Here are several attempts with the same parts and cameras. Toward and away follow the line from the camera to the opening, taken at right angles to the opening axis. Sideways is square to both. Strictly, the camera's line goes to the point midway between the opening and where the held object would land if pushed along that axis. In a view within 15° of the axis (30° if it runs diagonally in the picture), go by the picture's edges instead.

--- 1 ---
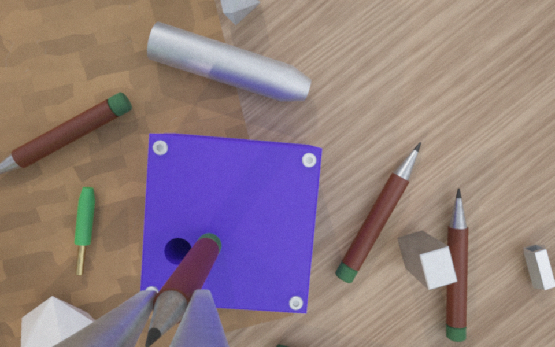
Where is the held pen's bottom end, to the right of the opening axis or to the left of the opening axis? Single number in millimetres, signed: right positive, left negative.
+10
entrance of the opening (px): (178, 251)
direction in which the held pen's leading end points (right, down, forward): [0.01, -0.10, 0.99]

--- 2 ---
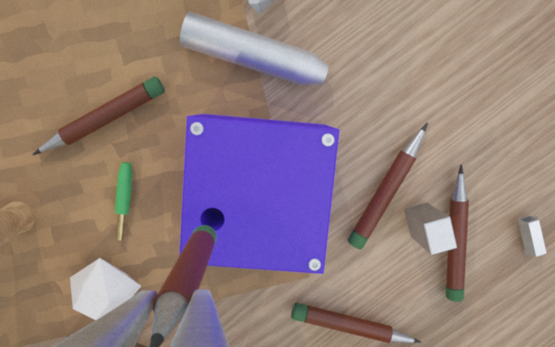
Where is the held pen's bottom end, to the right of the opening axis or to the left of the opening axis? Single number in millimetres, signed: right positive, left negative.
0
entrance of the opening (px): (212, 219)
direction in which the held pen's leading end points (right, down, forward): [-0.03, -0.16, 0.99]

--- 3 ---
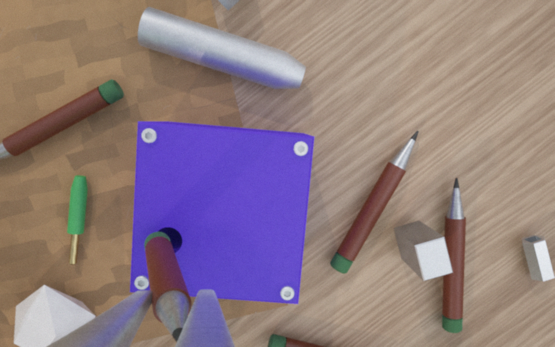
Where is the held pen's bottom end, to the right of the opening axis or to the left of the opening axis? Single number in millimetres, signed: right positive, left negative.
-4
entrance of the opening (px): (168, 240)
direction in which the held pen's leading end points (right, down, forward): [-0.33, -0.12, 0.94]

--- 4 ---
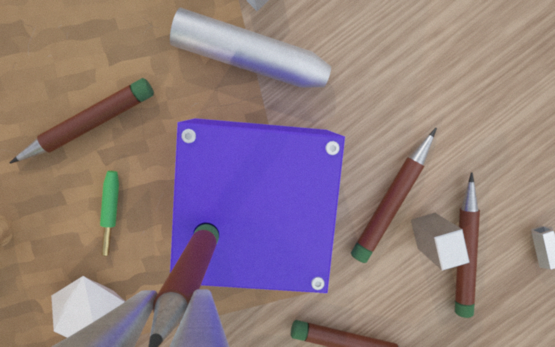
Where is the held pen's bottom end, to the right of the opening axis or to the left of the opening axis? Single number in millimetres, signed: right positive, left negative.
0
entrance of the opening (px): (206, 235)
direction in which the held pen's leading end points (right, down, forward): [-0.01, -0.17, 0.99]

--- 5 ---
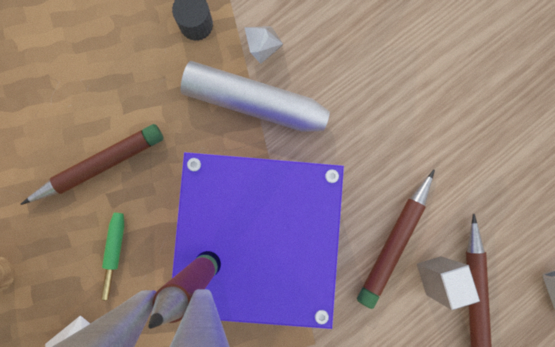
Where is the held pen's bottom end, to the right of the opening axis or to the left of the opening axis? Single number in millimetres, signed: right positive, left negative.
0
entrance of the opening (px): (207, 264)
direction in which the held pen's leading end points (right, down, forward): [-0.03, 0.06, 1.00]

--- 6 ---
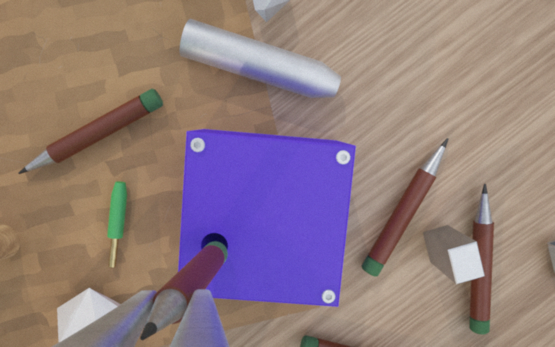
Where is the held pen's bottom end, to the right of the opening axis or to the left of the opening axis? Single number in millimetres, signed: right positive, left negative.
+2
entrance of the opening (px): (214, 246)
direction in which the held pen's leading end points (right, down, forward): [0.05, -0.04, 1.00]

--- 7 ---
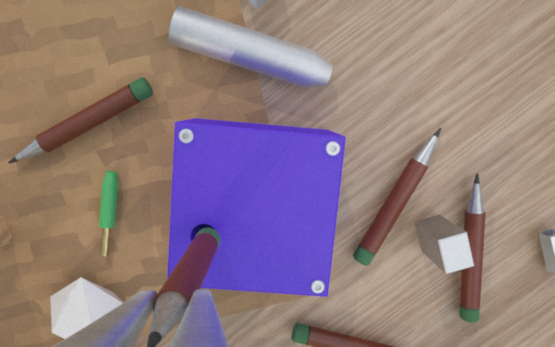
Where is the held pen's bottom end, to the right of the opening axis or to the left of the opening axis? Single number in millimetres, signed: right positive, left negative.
+2
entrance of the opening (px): (204, 236)
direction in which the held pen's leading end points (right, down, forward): [0.00, -0.14, 0.99]

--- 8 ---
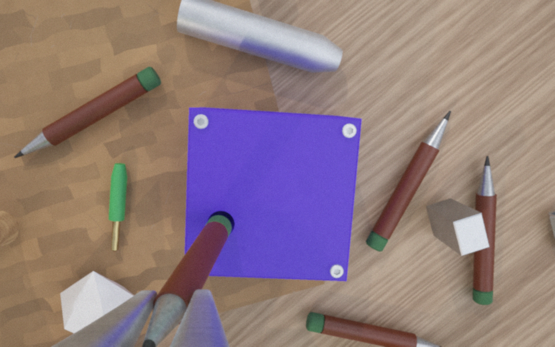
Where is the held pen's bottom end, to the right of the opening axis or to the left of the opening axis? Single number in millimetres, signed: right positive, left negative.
0
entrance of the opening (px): (220, 224)
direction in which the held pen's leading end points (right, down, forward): [0.08, -0.24, 0.97]
